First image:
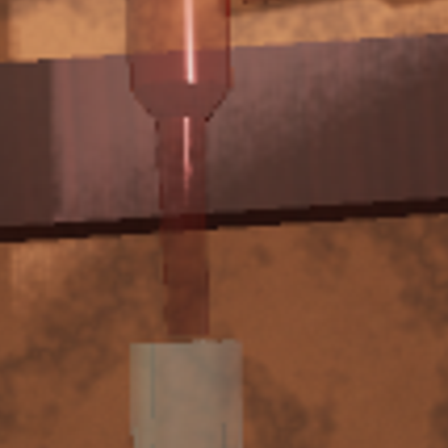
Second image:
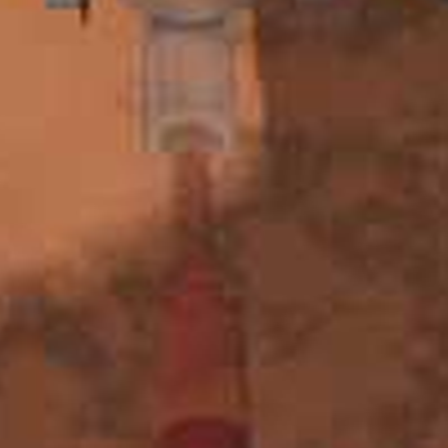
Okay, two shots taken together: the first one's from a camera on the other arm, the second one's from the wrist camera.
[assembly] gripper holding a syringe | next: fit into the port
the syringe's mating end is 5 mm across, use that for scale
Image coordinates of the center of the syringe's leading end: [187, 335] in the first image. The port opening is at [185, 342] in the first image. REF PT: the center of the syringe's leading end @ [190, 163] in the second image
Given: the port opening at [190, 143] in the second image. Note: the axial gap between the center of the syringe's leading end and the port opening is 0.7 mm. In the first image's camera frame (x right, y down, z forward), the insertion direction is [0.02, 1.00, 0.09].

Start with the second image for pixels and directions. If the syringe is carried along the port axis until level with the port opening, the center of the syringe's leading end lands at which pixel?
[190, 159]

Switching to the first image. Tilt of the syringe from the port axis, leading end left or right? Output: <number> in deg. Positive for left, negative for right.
-1

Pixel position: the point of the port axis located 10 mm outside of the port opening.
[184, 236]

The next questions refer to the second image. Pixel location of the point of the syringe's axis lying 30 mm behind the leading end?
[198, 371]

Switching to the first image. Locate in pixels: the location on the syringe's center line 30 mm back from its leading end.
[178, 18]

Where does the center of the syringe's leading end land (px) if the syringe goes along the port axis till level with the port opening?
[187, 342]

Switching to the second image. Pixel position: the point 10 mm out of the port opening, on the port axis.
[192, 207]

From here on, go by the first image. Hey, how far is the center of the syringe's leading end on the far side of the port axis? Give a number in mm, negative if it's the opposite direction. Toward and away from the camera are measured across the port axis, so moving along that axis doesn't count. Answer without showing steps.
2.4

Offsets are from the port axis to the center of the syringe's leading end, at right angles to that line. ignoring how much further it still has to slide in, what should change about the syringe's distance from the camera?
make it closer

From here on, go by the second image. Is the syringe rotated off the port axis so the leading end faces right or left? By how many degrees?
Left, 1°
